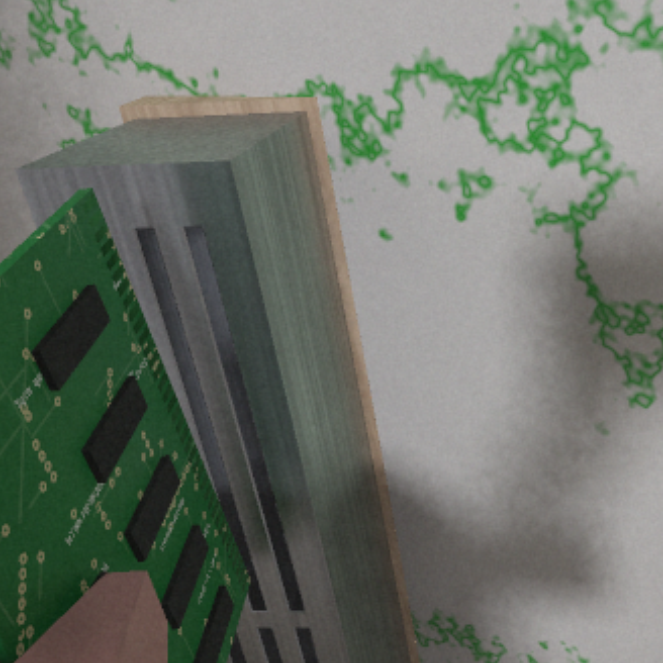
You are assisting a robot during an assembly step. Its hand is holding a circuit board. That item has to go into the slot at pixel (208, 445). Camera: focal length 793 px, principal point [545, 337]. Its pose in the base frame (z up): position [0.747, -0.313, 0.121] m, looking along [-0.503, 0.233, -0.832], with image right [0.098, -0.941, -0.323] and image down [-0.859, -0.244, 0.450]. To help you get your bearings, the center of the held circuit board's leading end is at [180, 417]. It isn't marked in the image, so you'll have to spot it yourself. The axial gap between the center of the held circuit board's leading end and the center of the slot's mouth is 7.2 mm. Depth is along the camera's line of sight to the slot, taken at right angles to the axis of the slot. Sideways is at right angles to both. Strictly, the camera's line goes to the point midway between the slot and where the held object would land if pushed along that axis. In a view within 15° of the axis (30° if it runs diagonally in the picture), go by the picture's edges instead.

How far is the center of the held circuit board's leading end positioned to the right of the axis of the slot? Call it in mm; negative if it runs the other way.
-6.2
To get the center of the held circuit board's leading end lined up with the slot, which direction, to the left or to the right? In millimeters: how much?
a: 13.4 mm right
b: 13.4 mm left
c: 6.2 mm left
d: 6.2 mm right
d
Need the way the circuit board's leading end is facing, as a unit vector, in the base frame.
[0.04, 0.40, -0.92]
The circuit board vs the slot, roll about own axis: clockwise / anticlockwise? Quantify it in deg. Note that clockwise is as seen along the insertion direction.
Anticlockwise, 0.6 deg
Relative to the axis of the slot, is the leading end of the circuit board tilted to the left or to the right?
Left
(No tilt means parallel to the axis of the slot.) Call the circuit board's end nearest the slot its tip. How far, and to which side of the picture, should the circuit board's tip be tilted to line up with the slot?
9.3° to the right
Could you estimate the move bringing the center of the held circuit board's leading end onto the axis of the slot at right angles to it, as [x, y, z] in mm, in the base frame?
[-10.4, -0.4, 0.4]
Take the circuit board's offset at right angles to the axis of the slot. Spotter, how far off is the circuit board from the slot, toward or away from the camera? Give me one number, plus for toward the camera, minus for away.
+8.4 mm
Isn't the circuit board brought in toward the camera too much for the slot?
Yes
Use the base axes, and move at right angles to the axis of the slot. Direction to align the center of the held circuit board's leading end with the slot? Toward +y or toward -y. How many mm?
-y, 0.4 mm
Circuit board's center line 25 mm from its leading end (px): [119, 540]
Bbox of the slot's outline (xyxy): [135, 233, 265, 609]
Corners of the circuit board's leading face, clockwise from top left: [85, 200], [97, 199], [248, 573], [239, 574]
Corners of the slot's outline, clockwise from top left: [135, 233], [153, 233], [265, 609], [251, 609]
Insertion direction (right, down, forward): [0.06, -0.46, 0.89]
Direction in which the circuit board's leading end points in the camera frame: [-0.07, -0.55, 0.83]
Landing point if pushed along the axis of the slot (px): [200, 393]
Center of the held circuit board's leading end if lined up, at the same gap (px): [189, 471]
